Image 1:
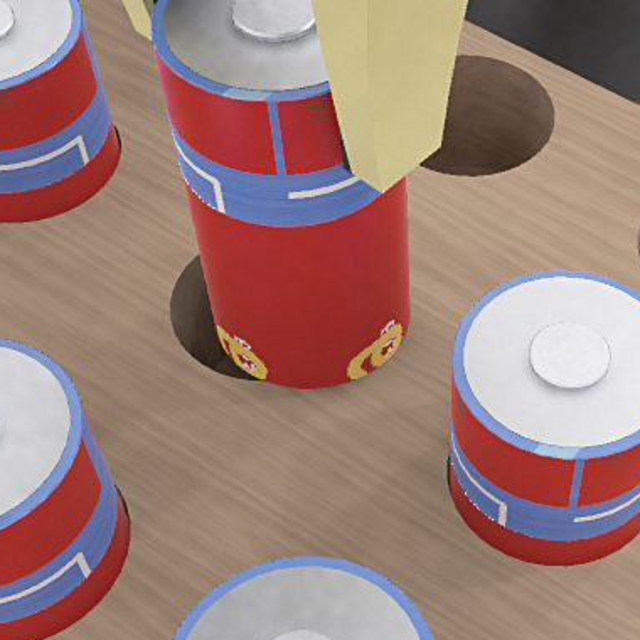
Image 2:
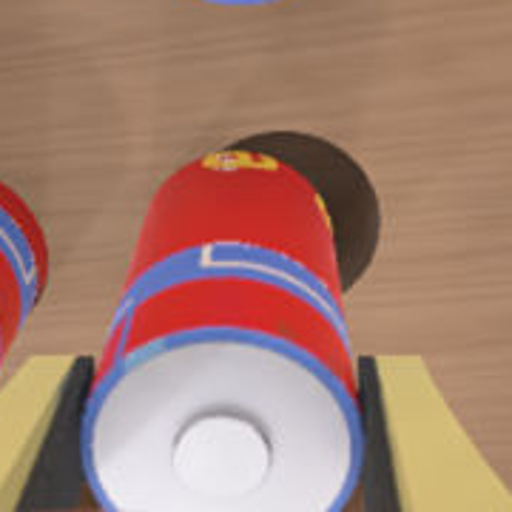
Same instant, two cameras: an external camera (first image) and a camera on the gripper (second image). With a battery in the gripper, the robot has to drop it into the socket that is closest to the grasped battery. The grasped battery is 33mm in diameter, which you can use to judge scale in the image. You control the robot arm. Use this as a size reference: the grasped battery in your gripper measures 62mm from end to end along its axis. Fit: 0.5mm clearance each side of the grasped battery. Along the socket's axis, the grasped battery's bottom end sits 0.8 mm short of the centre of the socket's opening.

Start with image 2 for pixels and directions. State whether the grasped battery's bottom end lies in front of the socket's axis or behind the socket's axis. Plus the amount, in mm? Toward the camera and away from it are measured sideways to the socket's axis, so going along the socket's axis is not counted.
Behind, 3 mm
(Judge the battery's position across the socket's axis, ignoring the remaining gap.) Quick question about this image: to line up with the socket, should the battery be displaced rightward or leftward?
It should be displaced rightward.
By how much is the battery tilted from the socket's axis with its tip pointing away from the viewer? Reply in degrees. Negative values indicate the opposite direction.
-1
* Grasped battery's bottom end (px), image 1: (313, 312)
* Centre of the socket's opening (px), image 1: (270, 301)
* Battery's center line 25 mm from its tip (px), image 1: (300, 208)
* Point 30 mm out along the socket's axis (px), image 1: (249, 176)
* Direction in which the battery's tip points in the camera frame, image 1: [-0.04, 0.59, 0.81]
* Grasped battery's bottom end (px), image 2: (237, 241)
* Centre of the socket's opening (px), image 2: (282, 226)
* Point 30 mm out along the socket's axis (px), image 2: (282, 303)
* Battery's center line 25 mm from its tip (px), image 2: (232, 308)
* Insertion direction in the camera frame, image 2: [0.00, -0.43, 0.90]
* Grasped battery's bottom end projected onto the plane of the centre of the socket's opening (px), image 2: (237, 240)
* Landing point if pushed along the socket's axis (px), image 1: (314, 315)
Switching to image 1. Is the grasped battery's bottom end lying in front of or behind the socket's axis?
In front
